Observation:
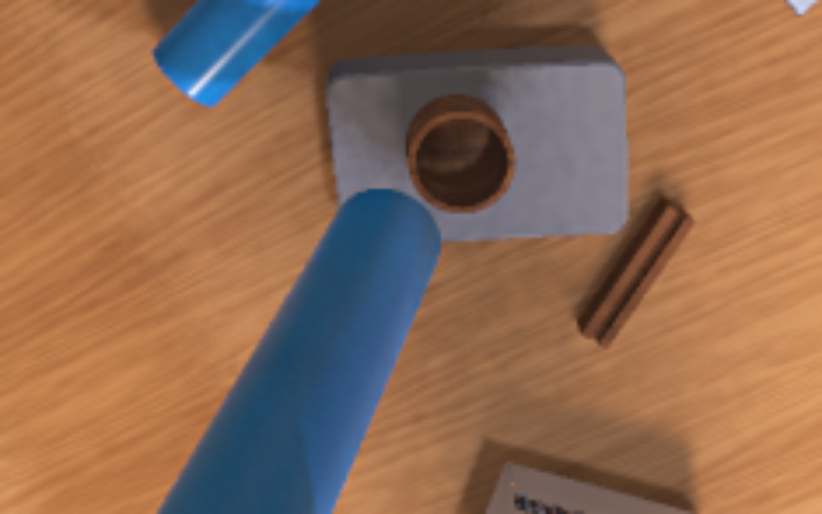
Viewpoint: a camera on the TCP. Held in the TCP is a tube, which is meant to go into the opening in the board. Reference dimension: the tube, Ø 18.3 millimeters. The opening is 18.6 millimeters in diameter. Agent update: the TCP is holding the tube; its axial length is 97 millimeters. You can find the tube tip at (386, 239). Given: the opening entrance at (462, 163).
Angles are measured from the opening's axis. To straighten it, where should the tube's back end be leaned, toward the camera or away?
It should be leaned toward the camera.
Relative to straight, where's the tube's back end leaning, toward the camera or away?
It's leaning away from the camera.
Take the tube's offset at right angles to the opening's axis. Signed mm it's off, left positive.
16 mm
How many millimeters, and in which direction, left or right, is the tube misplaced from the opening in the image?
16 mm, left
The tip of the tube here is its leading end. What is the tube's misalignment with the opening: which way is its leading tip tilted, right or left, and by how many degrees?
Right, 14 degrees
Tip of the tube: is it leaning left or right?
Right.
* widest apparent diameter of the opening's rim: 93 px
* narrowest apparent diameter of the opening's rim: 88 px
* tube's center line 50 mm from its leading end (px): (302, 404)
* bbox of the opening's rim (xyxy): [415, 118, 508, 207]
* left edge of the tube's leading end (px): (332, 241)
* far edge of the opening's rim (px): (468, 206)
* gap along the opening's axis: 47 mm
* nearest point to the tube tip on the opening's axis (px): (483, 245)
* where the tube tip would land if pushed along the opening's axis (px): (381, 158)
